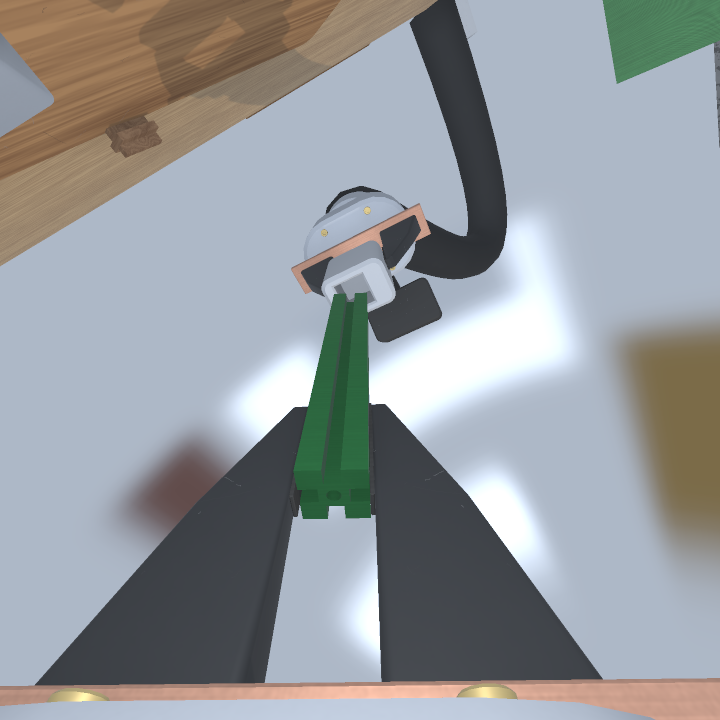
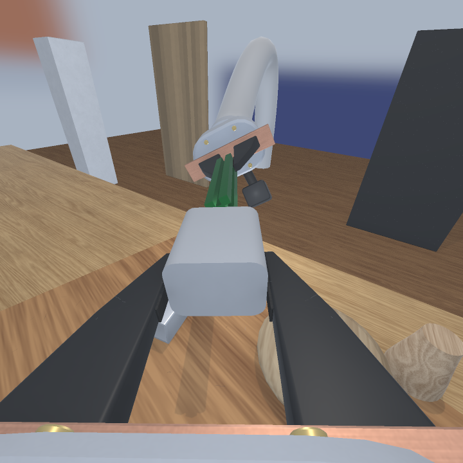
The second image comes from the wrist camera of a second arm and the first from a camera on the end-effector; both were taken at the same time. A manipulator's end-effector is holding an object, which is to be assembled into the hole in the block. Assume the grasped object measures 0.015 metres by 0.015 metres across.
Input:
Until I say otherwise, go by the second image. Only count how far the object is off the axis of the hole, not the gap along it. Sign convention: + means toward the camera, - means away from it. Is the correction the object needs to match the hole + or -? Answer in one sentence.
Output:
The correction is +.

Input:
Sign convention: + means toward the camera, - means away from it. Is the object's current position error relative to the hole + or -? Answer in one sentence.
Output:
The error is -.

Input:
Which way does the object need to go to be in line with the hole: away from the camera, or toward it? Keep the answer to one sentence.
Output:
It needs to go toward the camera.
